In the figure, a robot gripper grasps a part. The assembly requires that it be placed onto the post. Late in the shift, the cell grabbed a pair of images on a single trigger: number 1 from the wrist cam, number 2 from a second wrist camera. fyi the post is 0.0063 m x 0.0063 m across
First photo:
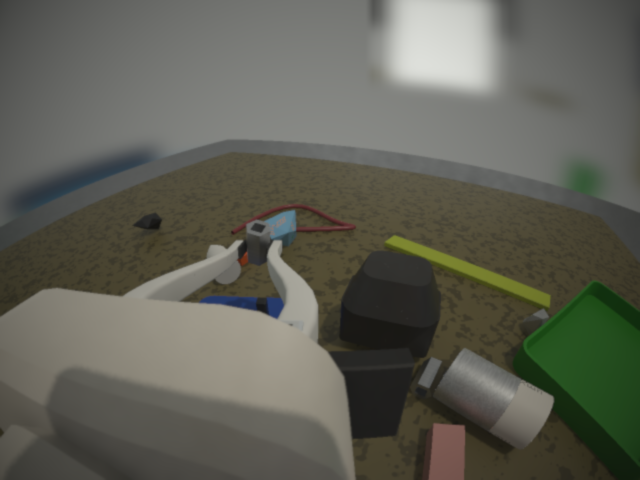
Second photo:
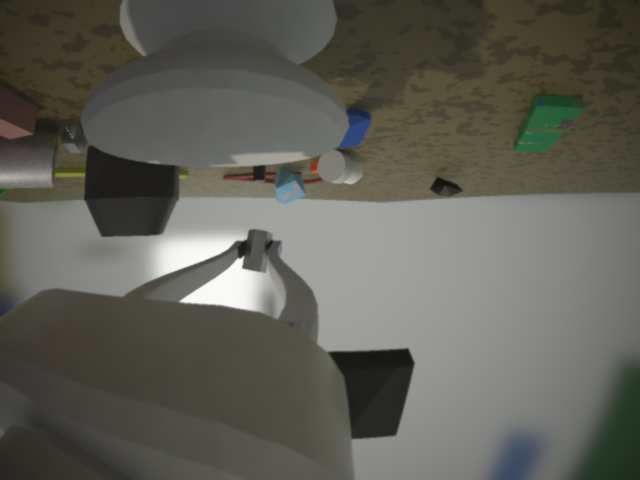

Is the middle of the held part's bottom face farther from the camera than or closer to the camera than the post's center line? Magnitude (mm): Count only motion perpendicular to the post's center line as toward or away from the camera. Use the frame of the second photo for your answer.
5.1 mm farther
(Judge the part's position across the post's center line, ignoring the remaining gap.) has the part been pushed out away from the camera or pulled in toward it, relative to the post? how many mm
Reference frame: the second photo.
pushed out away from the camera, 5.1 mm
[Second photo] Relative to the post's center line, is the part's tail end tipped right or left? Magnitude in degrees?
11 degrees left
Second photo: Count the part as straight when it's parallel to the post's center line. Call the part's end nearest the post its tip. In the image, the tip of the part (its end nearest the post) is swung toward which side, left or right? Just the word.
right
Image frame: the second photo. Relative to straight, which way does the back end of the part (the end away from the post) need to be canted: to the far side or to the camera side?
Far side
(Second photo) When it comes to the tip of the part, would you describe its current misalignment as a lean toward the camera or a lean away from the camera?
Away
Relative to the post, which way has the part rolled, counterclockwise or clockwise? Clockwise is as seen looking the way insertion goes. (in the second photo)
Clockwise
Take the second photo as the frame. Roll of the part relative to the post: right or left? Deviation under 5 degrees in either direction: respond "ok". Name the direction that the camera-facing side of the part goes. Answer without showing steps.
Right
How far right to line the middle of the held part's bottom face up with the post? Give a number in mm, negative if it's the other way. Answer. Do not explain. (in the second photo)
-0.8
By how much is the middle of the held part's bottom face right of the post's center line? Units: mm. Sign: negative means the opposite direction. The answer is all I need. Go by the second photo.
0.8
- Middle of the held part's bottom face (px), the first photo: (257, 257)
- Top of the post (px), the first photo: (261, 300)
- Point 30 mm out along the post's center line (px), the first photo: (255, 259)
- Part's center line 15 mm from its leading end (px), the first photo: (258, 238)
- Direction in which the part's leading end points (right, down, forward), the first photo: [-0.15, 0.74, 0.65]
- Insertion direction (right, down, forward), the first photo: [0.00, 0.88, 0.48]
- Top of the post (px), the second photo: (259, 181)
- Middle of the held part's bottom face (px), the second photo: (260, 231)
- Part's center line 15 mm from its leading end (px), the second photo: (256, 257)
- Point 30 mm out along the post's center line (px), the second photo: (259, 235)
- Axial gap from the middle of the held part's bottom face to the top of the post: 28.1 mm
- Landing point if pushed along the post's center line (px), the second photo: (260, 182)
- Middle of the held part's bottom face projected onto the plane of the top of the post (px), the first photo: (262, 294)
